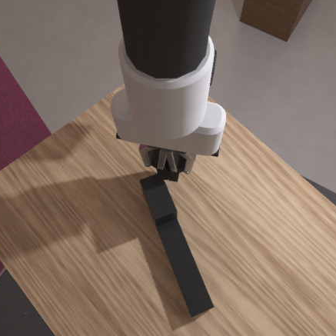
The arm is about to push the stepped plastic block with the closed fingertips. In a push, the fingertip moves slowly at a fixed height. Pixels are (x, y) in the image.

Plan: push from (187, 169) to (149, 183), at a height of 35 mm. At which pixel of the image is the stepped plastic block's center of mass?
(169, 228)

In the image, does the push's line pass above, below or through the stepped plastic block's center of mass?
Above it

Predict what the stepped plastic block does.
It slides, and turns counterclockwise by about 20° (seen from above).
